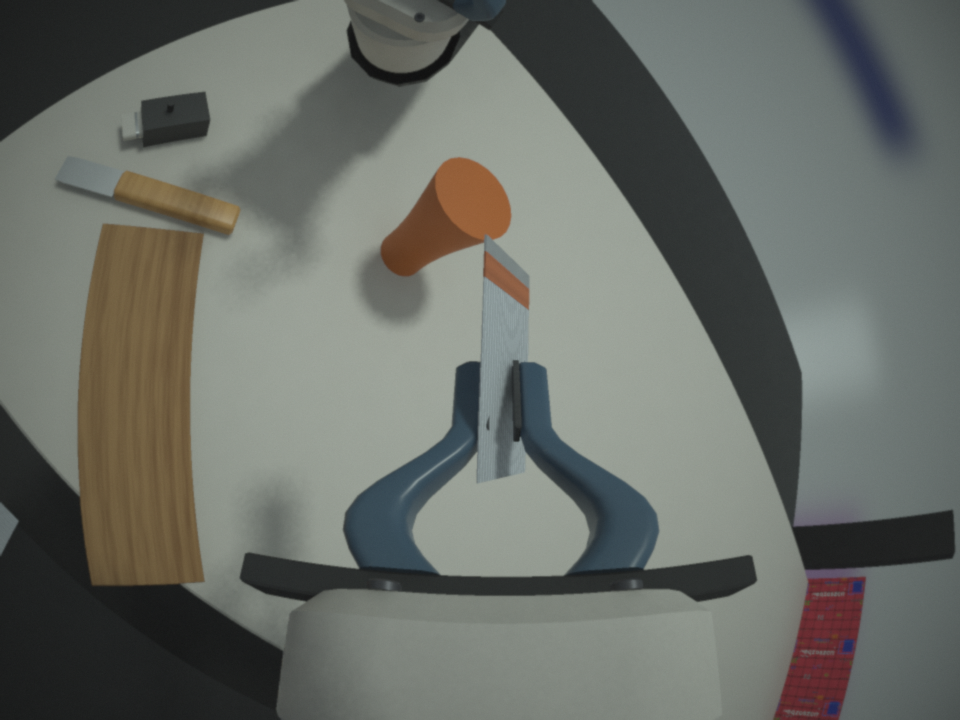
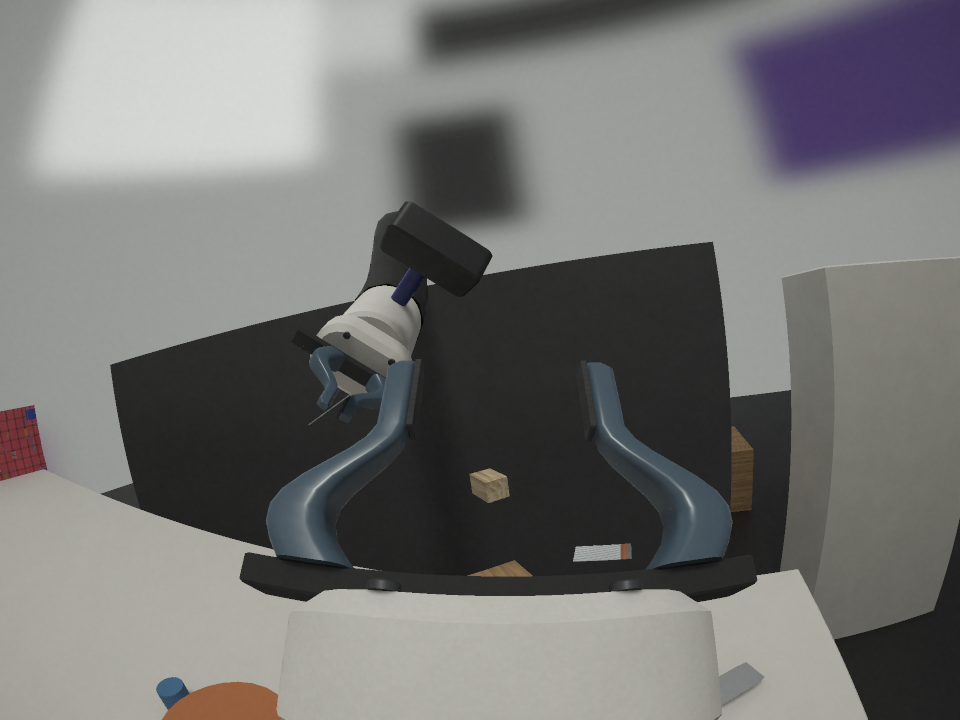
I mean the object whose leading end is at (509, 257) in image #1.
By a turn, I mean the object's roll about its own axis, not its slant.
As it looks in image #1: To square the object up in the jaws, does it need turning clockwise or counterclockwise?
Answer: Clockwise

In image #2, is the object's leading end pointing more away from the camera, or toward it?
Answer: Toward
